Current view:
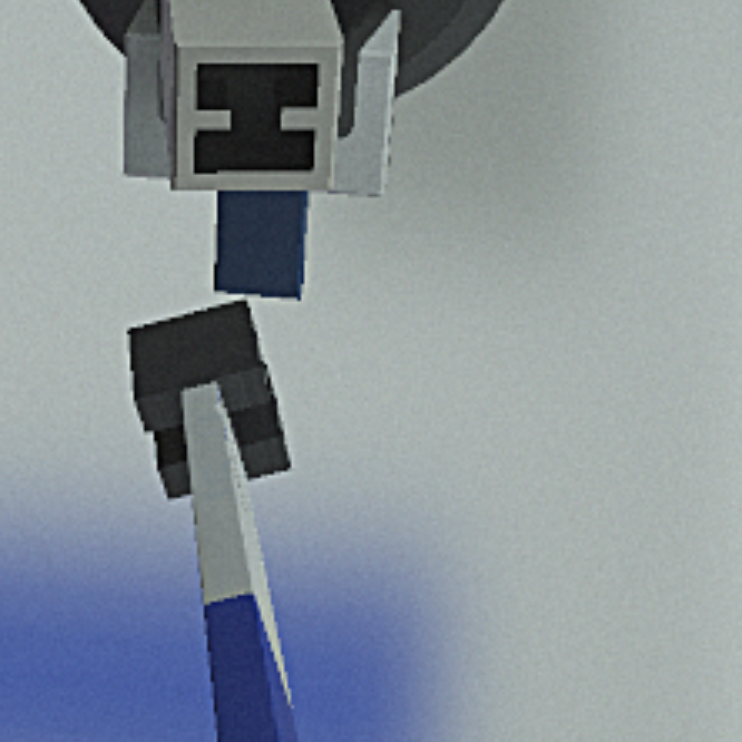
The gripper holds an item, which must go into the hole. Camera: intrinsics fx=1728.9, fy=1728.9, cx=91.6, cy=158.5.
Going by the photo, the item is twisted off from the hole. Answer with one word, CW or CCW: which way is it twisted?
CCW
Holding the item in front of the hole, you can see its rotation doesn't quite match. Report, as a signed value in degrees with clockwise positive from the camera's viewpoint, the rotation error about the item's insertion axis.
-16.2 degrees
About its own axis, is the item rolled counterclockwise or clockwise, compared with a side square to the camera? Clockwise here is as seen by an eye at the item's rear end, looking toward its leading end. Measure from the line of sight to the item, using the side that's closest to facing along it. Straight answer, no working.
counterclockwise
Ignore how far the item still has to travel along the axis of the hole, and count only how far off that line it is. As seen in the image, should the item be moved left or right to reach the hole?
Right
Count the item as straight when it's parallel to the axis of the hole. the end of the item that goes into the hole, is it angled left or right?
left
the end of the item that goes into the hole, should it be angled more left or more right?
right
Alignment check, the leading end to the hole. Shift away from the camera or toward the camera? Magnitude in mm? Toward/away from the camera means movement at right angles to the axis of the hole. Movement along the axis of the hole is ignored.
toward, 6.7 mm
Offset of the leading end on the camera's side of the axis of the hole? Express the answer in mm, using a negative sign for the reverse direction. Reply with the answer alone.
-6.7
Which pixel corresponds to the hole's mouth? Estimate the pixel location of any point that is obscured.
(255,119)
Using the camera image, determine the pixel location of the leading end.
(202,360)
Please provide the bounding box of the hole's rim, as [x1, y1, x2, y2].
[193, 63, 319, 173]
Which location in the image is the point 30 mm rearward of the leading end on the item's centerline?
(249,661)
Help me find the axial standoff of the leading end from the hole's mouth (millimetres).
23.5 mm
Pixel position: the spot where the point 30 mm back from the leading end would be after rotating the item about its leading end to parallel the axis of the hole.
(233,662)
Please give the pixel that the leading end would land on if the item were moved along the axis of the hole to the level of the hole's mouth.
(186,202)
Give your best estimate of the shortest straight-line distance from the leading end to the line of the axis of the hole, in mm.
9.4 mm
